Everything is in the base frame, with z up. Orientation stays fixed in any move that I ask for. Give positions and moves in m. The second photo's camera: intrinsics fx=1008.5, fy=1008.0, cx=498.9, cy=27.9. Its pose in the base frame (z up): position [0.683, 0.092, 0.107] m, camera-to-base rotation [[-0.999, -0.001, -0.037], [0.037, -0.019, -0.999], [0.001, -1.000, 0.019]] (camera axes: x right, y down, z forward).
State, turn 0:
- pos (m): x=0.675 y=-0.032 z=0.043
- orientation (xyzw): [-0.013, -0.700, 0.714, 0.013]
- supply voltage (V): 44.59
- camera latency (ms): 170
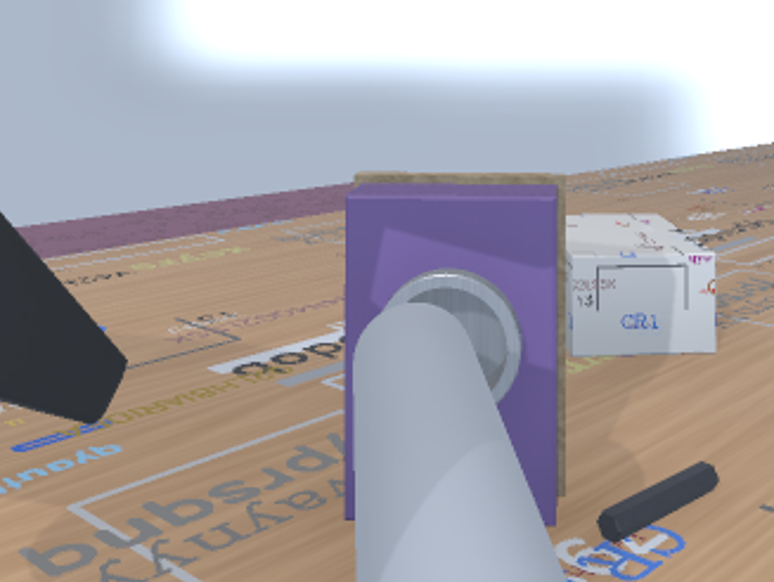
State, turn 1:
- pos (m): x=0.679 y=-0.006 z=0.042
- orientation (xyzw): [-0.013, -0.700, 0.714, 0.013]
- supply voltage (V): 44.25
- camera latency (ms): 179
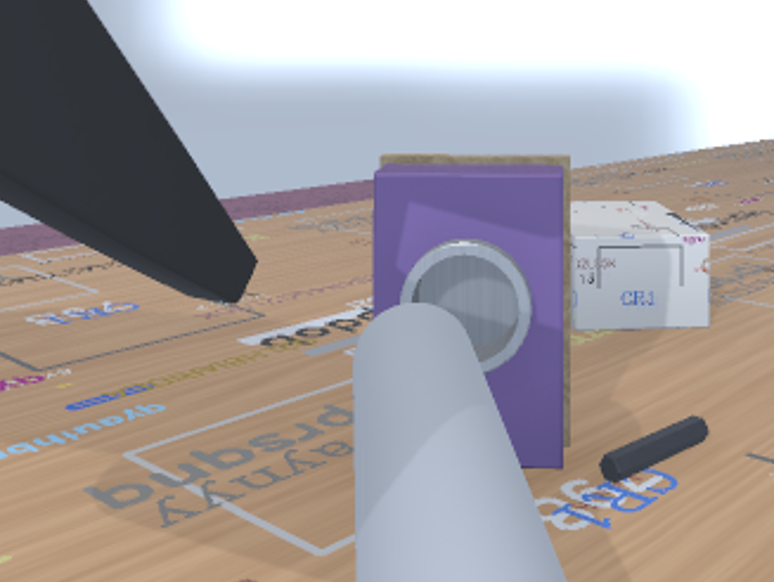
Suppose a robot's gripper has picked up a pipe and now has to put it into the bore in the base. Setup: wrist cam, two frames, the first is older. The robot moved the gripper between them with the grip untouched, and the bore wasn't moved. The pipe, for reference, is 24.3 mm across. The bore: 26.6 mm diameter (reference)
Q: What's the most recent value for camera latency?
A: 179 ms
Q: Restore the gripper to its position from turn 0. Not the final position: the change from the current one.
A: x=-0.004 y=-0.026 z=0.001
